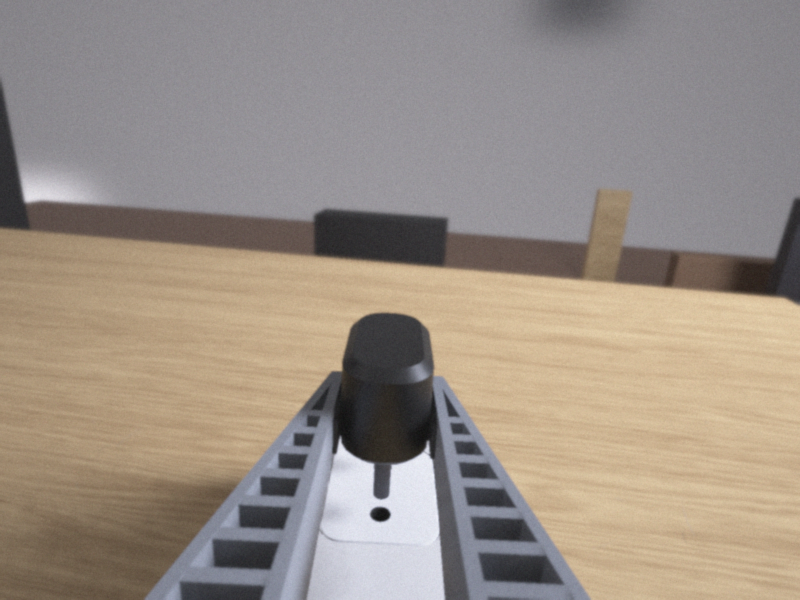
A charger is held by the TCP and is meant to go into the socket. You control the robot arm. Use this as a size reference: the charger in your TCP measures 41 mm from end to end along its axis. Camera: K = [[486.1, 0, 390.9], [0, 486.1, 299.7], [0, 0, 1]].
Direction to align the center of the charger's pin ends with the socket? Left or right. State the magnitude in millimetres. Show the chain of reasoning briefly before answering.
Tip at (382, 470), socket at (381, 489)
Gap along the axis ≈ 6.2 mm
Pushed straight in, it lands at (381, 489)
Its miss has a component of 0.1 px left
Scale that way ≈ 3.55 px/mm
Offset = 0.1 / 3.55 = 0.0 mm
So: 0.0 mm
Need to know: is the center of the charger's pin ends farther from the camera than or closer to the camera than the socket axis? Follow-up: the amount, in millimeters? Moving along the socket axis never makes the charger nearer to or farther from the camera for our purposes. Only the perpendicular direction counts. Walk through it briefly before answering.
Tip at (382, 470), socket at (381, 489)
Gap along the axis ≈ 6.2 mm
Pushed straight in, it lands at (381, 489)
Its miss has a component of 0.0 px farther from the camera
Scale that way ≈ 2.47 px/mm
Offset = 0.0 / 2.47 = 0.0 mm
So: 0.0 mm
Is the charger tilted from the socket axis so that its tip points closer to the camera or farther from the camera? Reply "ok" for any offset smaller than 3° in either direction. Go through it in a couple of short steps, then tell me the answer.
Tip at (382, 470)
30 mm back along its center line: (387, 374)
If it were straight, that would be at (387, 374)
The difference has a component of 0.0 px closer to the camera
At about 1.84 px/mm, that's 0.0 / 1.84 = 0.0 mm
Its back end leans asin(0.0 / 30) = 0° that way
So: ok
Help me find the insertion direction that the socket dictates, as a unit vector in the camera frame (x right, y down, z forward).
[-0.05, 0.94, 0.33]
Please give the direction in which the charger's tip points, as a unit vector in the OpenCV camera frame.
[-0.05, 0.94, 0.33]
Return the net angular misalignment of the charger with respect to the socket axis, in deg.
0
